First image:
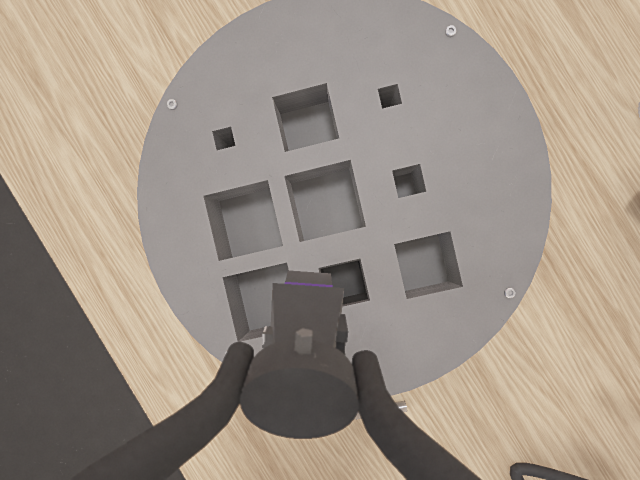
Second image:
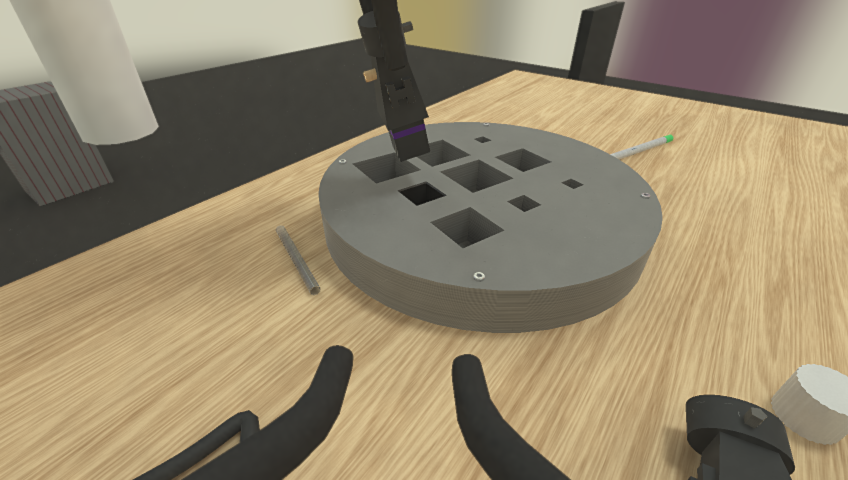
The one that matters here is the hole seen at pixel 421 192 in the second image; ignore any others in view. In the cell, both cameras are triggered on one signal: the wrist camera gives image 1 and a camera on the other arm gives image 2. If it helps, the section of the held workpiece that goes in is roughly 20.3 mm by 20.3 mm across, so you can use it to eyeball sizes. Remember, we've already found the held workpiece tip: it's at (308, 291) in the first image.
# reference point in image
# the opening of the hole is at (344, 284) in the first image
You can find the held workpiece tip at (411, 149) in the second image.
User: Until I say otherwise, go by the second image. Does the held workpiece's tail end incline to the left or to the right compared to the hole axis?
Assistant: Left

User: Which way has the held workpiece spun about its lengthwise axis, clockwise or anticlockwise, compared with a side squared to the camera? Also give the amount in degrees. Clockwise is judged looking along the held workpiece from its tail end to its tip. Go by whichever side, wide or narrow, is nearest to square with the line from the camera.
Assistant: Anticlockwise, 8°

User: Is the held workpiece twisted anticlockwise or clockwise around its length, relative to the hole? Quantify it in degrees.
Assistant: Clockwise, 18°

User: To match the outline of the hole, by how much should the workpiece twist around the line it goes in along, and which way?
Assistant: Anticlockwise, 18°.

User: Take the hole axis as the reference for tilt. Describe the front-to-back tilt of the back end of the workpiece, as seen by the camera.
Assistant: Leaning toward the camera

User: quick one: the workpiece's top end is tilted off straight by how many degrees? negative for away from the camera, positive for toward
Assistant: +8°

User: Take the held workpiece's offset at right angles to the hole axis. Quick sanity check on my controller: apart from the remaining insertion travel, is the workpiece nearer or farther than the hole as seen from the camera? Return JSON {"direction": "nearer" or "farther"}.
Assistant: {"direction": "farther"}

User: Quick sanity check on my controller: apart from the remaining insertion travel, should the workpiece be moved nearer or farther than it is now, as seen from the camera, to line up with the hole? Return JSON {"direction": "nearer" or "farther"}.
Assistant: {"direction": "nearer"}
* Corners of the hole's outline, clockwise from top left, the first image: (320, 269), (359, 260), (368, 299), (329, 308)
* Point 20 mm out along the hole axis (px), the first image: (344, 289)
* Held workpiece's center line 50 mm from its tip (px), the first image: (304, 345)
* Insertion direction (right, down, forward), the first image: [0.06, -0.02, 1.00]
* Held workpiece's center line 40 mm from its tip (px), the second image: (396, 91)
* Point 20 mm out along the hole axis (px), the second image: (421, 164)
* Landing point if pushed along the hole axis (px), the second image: (411, 181)
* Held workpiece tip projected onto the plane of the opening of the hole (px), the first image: (312, 285)
